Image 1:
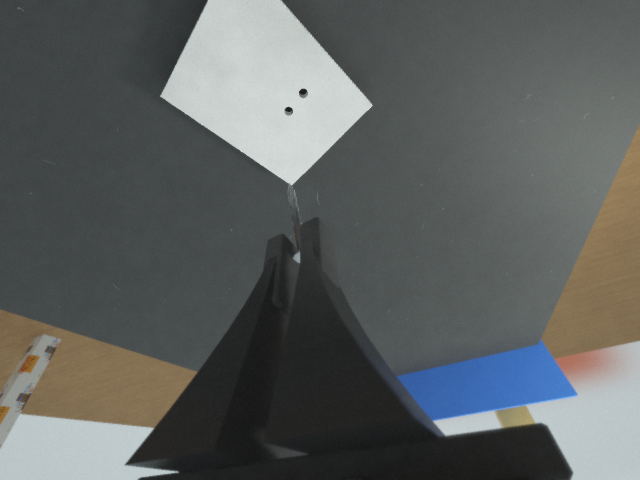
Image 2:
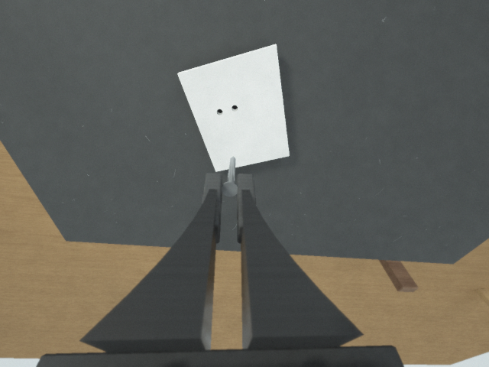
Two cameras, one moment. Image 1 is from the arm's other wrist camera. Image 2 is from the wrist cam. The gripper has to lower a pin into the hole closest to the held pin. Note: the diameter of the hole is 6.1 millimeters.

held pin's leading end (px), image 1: (289, 183)
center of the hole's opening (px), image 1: (288, 111)
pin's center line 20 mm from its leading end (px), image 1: (295, 215)
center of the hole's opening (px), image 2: (234, 108)
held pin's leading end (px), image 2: (233, 156)
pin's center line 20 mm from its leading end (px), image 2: (231, 170)
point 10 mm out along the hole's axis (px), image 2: (234, 111)
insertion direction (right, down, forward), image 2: [-0.01, -0.61, 0.79]
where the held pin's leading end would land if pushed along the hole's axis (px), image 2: (234, 111)
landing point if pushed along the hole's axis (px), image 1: (285, 107)
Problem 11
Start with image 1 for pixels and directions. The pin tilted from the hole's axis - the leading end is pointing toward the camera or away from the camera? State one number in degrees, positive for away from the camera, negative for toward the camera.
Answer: -6
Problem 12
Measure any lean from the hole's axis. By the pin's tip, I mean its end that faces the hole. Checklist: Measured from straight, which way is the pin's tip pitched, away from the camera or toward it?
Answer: The tip is pitched 6° toward the camera.
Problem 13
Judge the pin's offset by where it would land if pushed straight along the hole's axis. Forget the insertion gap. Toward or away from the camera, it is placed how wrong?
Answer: Too much toward the camera
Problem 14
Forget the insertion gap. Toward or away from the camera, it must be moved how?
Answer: Away from the camera
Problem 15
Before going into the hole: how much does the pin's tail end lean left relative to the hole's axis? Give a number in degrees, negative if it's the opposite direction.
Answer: -5
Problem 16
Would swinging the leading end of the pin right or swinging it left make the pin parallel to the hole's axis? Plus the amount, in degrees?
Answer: 5 deg right
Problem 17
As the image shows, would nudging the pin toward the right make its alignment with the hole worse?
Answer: No
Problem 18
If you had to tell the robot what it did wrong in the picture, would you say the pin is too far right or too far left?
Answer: I'd say it's too far left.
